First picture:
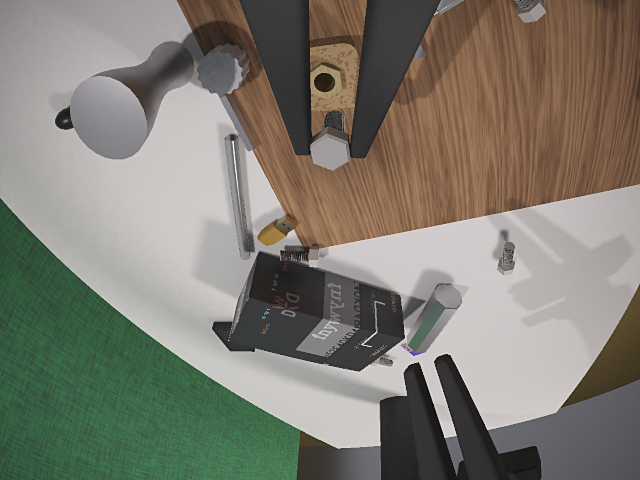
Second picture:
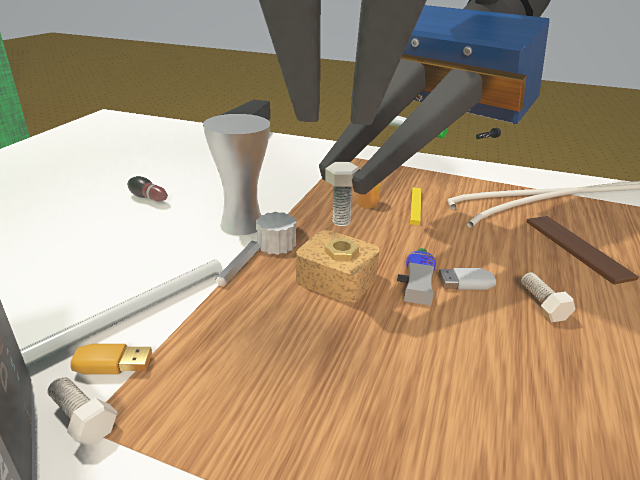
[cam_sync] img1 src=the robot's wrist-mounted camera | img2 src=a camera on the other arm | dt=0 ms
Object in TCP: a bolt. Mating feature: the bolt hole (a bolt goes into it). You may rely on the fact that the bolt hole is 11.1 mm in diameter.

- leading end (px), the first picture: (335, 119)
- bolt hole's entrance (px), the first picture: (324, 82)
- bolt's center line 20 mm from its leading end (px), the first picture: (332, 139)
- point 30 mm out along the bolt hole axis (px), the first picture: (321, 104)
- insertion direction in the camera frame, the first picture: [0.05, -0.71, 0.70]
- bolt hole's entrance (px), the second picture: (342, 245)
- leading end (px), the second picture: (341, 222)
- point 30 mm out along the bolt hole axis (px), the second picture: (345, 200)
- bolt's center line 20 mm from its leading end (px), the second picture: (342, 188)
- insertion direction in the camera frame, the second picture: [-0.04, 0.86, 0.51]
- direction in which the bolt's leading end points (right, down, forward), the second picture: [0.00, 0.87, 0.49]
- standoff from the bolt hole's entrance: 23 mm
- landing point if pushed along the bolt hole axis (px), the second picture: (339, 256)
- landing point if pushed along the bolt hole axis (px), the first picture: (335, 101)
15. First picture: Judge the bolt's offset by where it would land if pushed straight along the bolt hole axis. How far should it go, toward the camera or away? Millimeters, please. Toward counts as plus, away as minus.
+10 mm
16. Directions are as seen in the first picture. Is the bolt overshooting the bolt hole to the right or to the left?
right
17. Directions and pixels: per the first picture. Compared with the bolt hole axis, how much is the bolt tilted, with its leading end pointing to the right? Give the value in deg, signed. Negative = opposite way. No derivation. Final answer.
2.7
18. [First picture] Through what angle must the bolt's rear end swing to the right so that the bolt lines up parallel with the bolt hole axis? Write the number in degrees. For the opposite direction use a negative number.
2.7
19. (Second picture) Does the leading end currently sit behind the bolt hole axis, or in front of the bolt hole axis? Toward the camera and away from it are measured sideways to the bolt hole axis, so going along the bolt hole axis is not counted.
in front
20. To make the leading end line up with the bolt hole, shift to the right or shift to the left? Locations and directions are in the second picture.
right
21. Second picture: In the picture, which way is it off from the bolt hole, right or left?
left
